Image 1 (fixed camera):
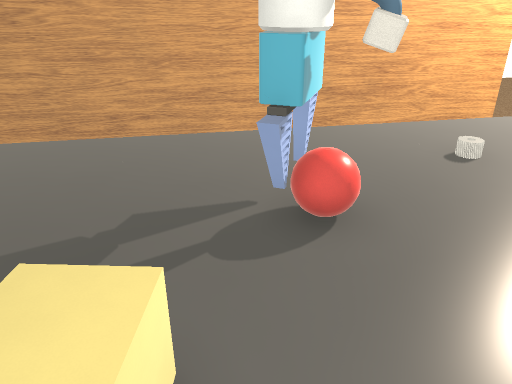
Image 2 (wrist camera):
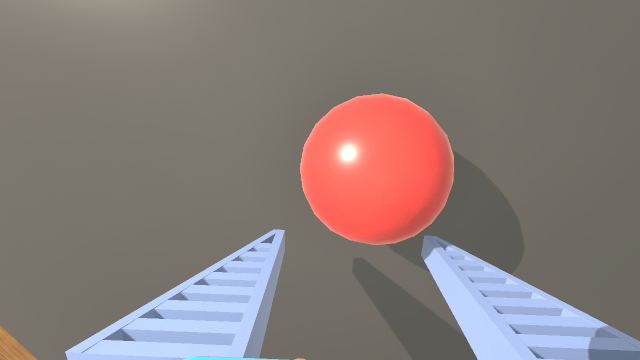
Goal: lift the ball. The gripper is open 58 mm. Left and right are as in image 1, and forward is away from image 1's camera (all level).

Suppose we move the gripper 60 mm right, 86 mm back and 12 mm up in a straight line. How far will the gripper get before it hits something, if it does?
About 18 mm
